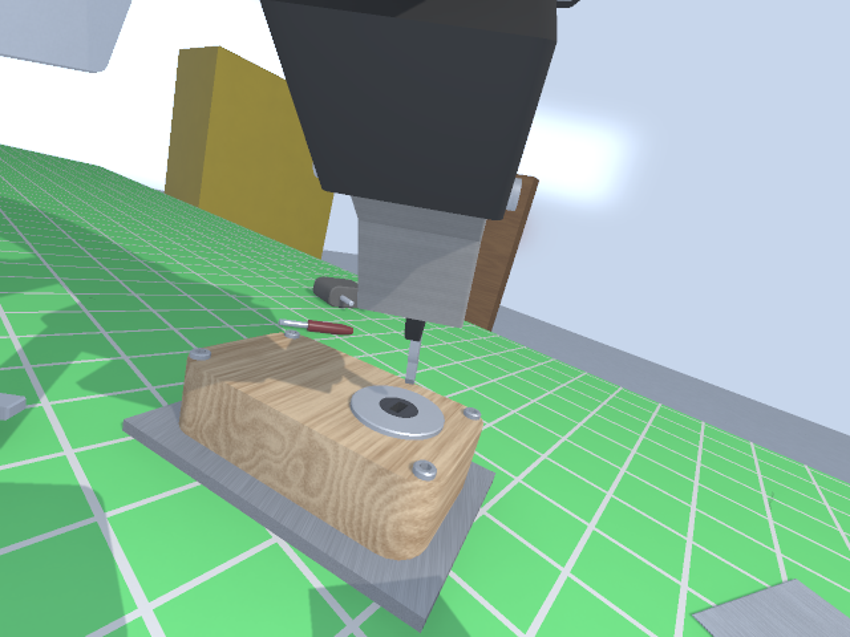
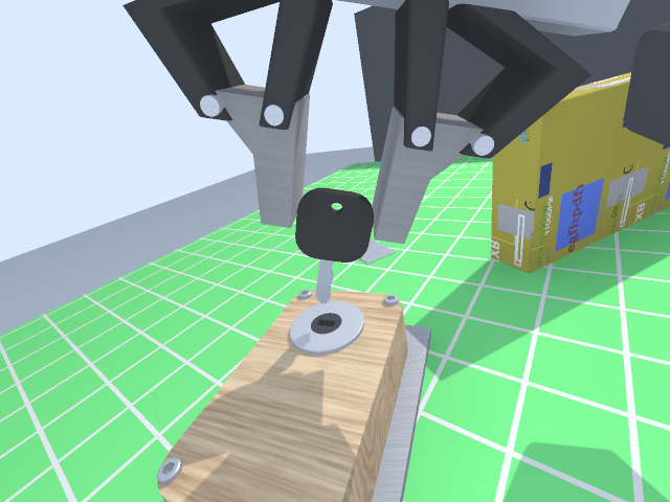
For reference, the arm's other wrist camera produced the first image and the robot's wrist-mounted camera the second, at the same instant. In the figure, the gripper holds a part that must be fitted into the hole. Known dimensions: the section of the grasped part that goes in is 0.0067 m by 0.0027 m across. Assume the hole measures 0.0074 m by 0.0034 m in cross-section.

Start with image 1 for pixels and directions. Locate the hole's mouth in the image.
(398, 407)
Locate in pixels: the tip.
(410, 381)
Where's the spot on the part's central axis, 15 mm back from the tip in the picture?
(415, 342)
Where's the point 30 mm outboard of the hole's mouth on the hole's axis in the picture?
(423, 317)
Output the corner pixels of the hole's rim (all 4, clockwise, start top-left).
(388, 408), (399, 401), (408, 405), (398, 413)
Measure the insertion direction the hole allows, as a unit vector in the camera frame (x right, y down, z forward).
[-0.26, 0.94, 0.23]
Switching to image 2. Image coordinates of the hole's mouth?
(326, 323)
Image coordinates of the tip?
(323, 301)
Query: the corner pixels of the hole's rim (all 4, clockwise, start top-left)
(319, 319), (336, 321), (333, 326), (316, 324)
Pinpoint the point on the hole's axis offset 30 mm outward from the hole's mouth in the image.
(308, 257)
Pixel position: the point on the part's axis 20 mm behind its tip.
(329, 258)
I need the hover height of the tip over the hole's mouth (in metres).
0.010
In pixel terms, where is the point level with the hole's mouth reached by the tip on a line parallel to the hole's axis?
(328, 320)
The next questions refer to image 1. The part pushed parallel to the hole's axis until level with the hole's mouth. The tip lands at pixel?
(402, 409)
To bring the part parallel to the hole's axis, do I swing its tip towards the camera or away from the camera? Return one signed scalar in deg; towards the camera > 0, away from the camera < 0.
19
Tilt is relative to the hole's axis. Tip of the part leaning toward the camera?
No
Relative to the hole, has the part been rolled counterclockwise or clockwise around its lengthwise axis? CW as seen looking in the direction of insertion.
Counterclockwise
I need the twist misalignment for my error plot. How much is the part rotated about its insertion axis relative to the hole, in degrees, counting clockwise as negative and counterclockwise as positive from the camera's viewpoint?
18°
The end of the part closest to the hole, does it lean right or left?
It leans right.
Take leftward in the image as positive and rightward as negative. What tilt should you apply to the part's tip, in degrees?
6°
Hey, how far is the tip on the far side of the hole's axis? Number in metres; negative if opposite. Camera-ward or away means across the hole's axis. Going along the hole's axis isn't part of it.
-0.001
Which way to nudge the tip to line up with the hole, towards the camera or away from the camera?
Away
